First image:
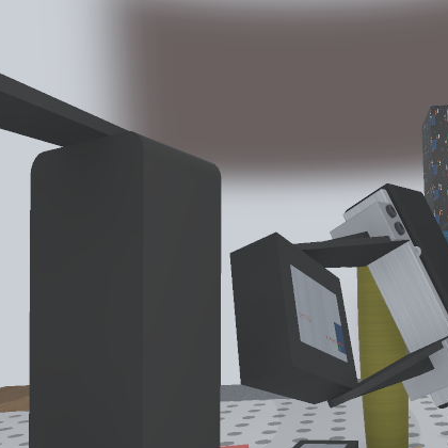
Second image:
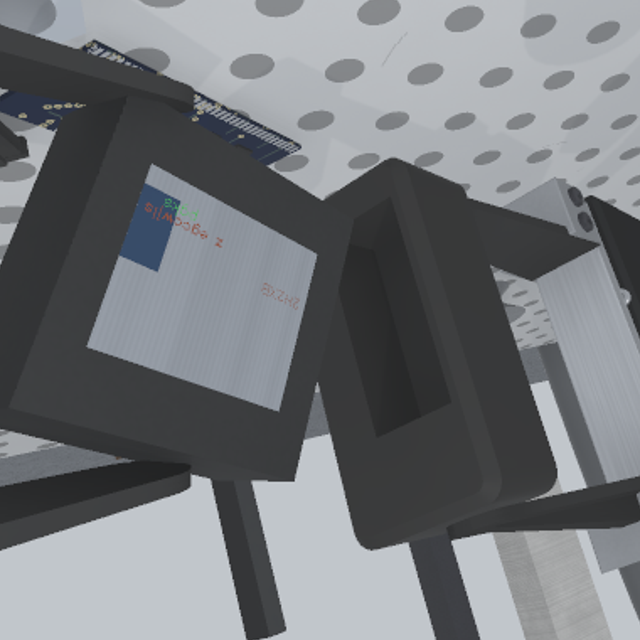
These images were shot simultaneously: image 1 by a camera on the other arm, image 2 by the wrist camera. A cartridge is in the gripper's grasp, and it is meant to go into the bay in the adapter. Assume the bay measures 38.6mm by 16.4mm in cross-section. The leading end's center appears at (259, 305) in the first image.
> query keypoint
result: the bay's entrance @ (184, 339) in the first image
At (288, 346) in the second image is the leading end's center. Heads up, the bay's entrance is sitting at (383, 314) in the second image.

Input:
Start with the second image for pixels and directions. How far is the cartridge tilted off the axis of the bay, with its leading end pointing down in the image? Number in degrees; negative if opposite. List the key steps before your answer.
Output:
Leading end at (288, 346)
30 mm back along its center line: (87, 262)
If it were straight, that would be at (84, 329)
The difference has a component of 66.7 px up in the image
At about 8.93 px/mm, that's 66.7 / 8.93 = 7.5 mm
Its tail end leans asin(7.5 / 30) = 14° that way, so its leading end points down in the image
=> 14

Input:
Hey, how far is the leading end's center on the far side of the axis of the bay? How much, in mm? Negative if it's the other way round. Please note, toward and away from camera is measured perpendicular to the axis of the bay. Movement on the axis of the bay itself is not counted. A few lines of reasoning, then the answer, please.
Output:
The second image: leading end at (288, 346), bay at (383, 314)
The first image: leading end at (259, 305), bay at (184, 339)
Let g be the gap along the axis, d the offset away from the second image's camera, and s the offset downward in the second image
s ≈ 6.7 mm
In the second image it looks 12.4 mm out along the axis: 0.65 g + 0.76 d - 0.03 s = 12.4
In the first image it looks 18.3 mm out along the axis: 0.71 g - 0.63 d - 0.31 s = 18.3
Solving: g = 24.7 mm, d = -4.5 mm
=> -4.5

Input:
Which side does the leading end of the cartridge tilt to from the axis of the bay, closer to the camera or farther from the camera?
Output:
Closer

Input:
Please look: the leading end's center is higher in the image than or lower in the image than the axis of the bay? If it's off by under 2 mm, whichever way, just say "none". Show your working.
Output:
Leading end at (288, 346), bay at (383, 314)
Gap along the axis ≈ 24.7 mm
Pushed straight in, it lands at (398, 356)
Its miss has a component of 39.7 px down in the image
Scale that way ≈ 5.88 px/mm
Offset = 39.7 / 5.88 = 6.8 mm
=> Lower

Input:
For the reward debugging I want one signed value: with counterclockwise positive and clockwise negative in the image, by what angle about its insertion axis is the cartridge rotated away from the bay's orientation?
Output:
-19°

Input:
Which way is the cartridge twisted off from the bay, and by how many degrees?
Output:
Clockwise, 19°

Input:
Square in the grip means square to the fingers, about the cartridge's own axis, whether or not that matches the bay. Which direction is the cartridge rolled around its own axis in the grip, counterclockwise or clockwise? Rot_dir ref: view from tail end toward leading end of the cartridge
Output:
Counterclockwise
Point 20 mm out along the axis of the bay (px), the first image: (245, 337)
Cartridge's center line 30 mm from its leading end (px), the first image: (318, 335)
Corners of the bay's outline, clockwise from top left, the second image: (324, 237), (390, 196), (451, 402), (376, 438)
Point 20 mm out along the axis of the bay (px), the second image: (297, 301)
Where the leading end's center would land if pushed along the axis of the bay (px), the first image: (186, 302)
